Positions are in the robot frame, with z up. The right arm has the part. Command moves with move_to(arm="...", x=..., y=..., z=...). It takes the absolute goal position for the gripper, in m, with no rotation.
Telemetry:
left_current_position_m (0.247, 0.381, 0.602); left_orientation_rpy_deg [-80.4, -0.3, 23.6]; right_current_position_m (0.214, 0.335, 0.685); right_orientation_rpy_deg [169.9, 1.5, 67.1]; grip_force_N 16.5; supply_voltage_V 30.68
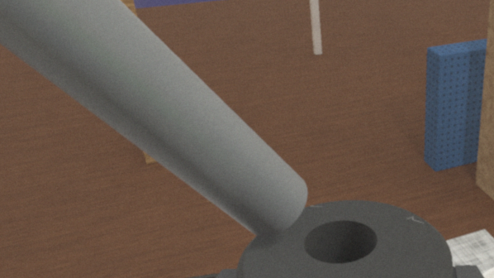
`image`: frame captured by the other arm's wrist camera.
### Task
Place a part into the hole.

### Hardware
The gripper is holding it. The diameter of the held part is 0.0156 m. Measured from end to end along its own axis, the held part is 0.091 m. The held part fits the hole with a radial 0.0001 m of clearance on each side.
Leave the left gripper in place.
move_to(arm="left", x=0.247, y=0.381, z=0.602)
